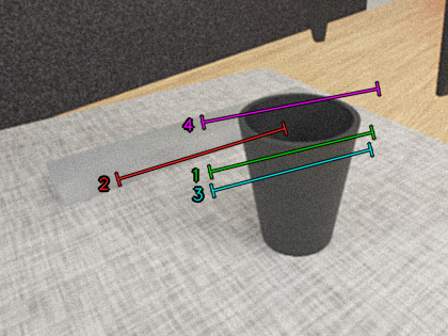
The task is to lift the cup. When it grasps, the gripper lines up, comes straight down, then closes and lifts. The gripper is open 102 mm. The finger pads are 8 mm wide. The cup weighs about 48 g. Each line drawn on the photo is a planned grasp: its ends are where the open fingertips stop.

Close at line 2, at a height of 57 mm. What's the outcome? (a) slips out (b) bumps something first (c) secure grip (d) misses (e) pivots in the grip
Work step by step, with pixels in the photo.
Open fingertips: [118, 179] and [284, 128]
Way in: a finger hits the cup at [290, 93].
Answer: b
